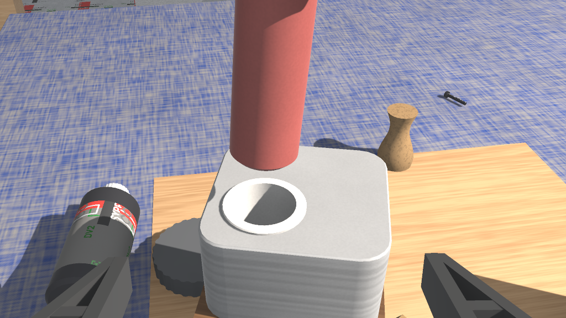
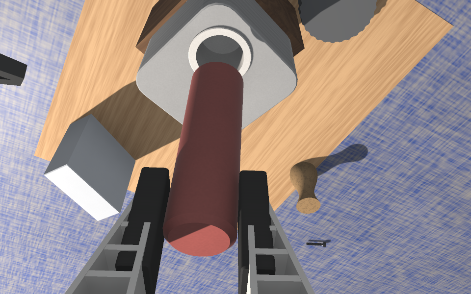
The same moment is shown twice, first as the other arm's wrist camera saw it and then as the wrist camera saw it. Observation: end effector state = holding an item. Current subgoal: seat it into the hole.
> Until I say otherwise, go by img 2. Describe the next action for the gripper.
Tilt the item's tail end 5° nearer to the camera, pivoting on its tip. Then push it straight in.
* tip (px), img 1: [263, 154]
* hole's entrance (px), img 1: [264, 203]
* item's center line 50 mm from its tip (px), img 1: [275, 6]
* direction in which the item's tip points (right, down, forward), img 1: [-0.09, 0.83, 0.56]
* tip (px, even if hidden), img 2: [217, 81]
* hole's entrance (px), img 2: [220, 57]
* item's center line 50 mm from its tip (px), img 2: [207, 165]
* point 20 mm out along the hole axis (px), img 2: [217, 79]
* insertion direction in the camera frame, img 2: [0.02, -0.65, 0.76]
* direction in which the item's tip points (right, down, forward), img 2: [0.04, -0.71, 0.70]
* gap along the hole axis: 21.3 mm
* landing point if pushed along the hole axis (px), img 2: [220, 57]
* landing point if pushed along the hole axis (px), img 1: [264, 203]

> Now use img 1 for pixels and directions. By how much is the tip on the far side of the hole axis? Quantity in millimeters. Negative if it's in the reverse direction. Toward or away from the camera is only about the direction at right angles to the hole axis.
0.0

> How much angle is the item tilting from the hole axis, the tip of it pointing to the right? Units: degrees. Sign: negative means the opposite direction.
-4

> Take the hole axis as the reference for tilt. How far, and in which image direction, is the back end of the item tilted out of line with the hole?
4° to the right
